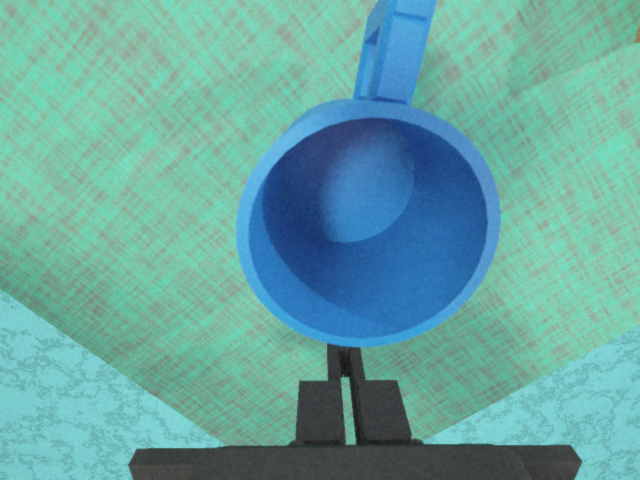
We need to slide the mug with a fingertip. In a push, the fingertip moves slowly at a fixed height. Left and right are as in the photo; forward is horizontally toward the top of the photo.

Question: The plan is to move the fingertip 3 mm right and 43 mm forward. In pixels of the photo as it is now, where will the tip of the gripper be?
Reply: [350, 259]

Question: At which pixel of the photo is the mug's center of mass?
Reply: [355, 182]

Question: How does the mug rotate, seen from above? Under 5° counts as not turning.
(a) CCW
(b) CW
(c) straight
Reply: c

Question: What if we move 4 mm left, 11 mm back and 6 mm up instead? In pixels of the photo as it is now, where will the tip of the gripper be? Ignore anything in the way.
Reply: [332, 369]

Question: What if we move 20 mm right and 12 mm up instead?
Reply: [389, 359]
